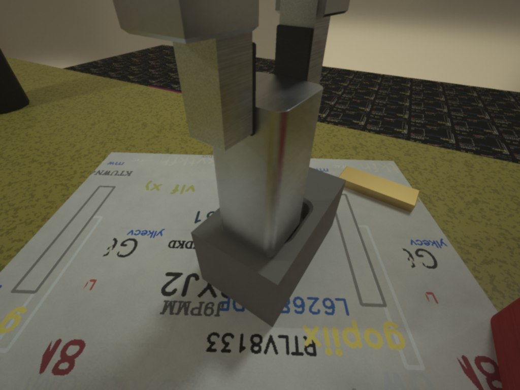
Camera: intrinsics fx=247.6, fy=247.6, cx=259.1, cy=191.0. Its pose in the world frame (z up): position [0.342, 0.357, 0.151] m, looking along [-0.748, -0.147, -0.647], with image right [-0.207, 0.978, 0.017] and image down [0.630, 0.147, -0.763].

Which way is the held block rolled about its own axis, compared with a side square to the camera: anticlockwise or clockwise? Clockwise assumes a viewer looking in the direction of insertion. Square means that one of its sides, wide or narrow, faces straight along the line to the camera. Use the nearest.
clockwise

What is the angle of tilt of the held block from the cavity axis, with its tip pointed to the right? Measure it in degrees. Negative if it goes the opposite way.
0

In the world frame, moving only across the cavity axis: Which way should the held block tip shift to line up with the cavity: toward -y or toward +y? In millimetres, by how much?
3 mm +y

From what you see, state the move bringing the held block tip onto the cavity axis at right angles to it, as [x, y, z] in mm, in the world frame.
[-15.7, 3.2, 0.0]

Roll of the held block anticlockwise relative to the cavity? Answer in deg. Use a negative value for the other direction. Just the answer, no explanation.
-1

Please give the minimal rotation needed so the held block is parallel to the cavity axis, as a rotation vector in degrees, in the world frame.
[0, 0, 0]

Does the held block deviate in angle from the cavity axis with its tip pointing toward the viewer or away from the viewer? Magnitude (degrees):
0°

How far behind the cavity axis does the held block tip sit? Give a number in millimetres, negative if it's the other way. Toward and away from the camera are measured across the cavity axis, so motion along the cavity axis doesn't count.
-15

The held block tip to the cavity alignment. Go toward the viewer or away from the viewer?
away

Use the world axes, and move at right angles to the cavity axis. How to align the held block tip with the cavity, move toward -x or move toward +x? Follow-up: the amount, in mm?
16 mm -x

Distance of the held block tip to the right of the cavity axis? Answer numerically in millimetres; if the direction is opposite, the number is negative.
-6

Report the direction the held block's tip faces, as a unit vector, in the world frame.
[0.00, 0.00, -1.00]
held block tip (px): [261, 224]
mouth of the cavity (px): [271, 209]
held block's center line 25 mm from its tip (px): [262, 191]
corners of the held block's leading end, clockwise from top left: [218, 230], [254, 197], [302, 219], [270, 261]
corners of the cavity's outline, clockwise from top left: [226, 215], [262, 182], [314, 204], [283, 245]
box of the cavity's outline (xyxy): [226, 182, 314, 245]
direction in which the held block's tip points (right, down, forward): [-0.02, 0.76, 0.65]
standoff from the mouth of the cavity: 2 mm
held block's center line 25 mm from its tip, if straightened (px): [262, 191]
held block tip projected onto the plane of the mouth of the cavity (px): [261, 227]
